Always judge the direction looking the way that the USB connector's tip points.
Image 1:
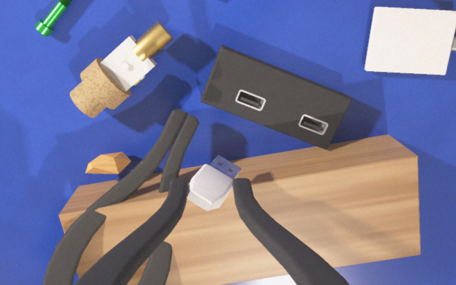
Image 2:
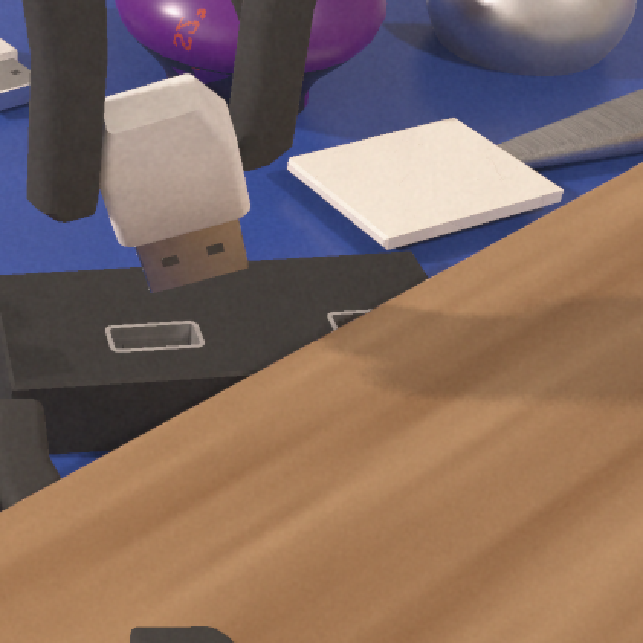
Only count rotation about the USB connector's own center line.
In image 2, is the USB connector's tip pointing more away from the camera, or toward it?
away
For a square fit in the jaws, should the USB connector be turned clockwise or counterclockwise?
counterclockwise
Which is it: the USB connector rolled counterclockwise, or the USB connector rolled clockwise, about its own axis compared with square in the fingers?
clockwise
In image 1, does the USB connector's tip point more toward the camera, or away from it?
away
